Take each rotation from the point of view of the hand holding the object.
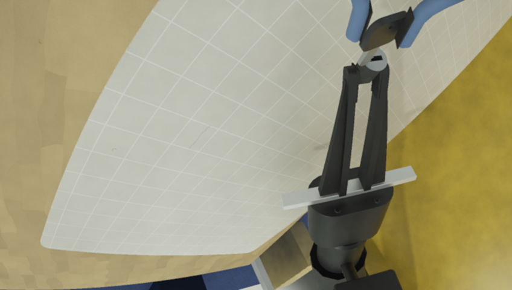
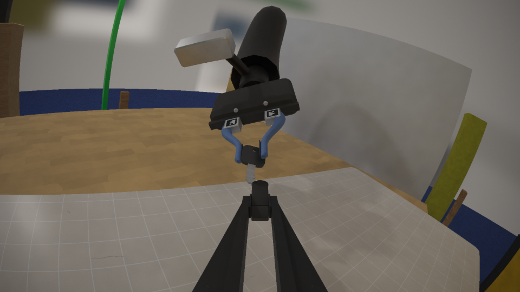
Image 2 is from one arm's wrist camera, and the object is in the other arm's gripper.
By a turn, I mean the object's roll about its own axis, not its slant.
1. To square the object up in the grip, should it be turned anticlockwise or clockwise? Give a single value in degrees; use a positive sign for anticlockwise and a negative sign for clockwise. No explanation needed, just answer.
-30
